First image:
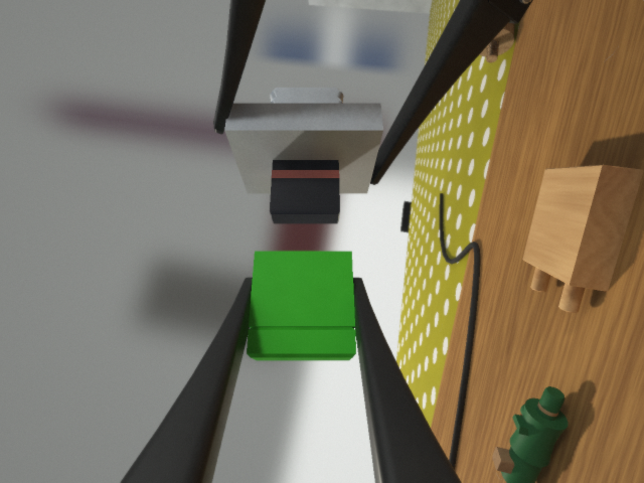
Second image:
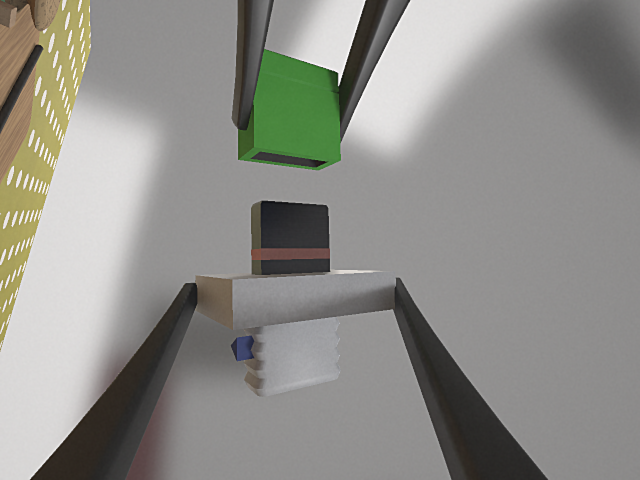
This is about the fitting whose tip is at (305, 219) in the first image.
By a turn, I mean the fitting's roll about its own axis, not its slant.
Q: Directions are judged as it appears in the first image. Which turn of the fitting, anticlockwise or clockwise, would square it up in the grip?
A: clockwise
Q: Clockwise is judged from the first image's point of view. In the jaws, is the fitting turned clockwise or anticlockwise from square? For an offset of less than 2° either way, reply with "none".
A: anticlockwise
